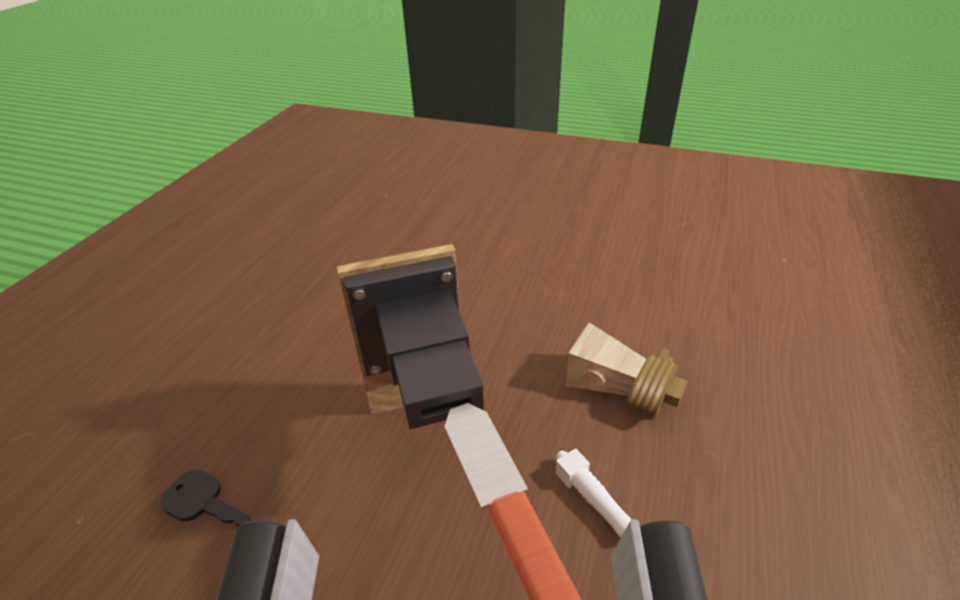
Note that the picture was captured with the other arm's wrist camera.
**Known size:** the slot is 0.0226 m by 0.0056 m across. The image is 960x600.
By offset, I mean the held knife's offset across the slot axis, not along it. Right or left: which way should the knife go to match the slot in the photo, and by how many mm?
Left, 5.5 mm

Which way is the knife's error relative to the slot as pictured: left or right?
Right

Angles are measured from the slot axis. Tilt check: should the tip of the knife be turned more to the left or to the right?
right

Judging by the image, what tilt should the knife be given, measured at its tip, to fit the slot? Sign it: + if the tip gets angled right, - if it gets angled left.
6°

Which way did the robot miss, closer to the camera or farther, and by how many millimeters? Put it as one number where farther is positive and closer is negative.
-1.2 mm

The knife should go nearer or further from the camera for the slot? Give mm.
Further, 1.2 mm.

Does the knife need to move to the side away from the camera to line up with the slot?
Yes
